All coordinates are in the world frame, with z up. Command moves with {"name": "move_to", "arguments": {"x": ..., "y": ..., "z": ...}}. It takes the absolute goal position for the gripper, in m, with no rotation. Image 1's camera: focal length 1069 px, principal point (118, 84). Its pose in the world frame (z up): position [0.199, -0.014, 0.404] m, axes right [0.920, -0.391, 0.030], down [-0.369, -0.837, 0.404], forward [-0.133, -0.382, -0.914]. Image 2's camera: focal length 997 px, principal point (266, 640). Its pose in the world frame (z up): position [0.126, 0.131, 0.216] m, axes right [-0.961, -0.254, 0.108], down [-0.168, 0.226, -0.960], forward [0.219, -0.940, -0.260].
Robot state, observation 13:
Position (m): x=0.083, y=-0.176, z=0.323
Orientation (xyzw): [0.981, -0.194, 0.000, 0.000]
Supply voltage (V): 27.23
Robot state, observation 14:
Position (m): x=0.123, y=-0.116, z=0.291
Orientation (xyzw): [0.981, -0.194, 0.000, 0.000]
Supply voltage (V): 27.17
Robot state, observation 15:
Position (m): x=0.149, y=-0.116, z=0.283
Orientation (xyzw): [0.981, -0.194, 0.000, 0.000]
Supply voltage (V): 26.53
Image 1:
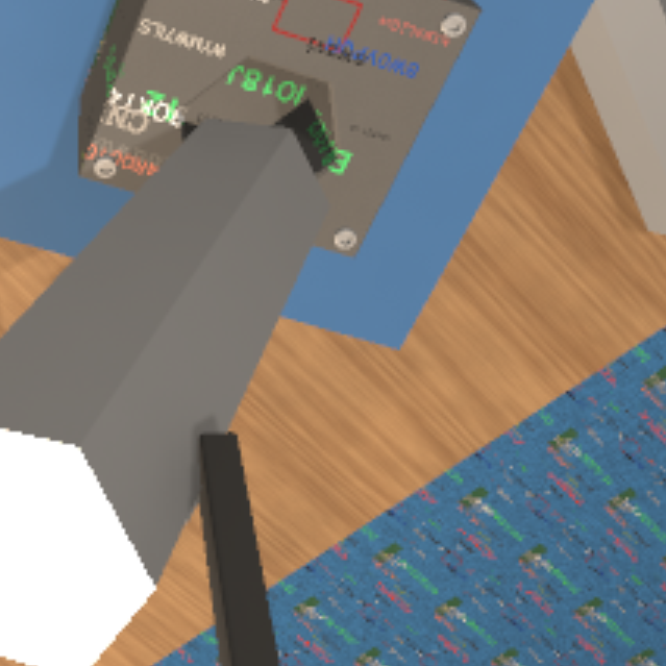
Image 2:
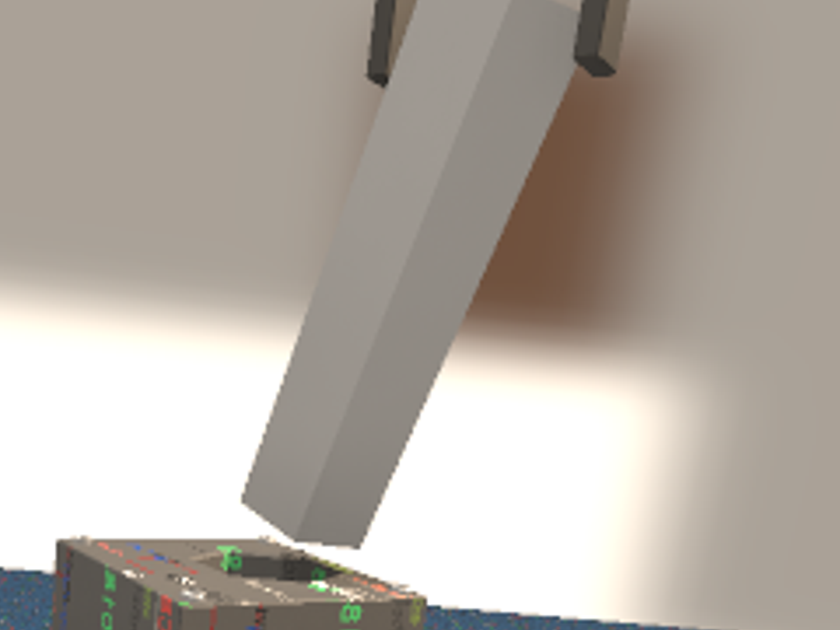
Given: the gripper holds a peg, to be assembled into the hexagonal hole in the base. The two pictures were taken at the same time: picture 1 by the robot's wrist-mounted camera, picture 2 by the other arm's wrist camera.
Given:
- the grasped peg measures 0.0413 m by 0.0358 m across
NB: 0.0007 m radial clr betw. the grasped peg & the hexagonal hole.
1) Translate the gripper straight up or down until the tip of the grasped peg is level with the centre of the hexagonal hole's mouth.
{"name": "move_to", "arguments": {"x": 0.149, "y": -0.116, "z": 0.266}}
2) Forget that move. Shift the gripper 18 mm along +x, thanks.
{"name": "move_to", "arguments": {"x": 0.167, "y": -0.116, "z": 0.283}}
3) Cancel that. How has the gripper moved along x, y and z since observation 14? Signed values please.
x=0.026, y=0.000, z=-0.008
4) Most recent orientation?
[0.981, -0.194, 0.000, 0.000]
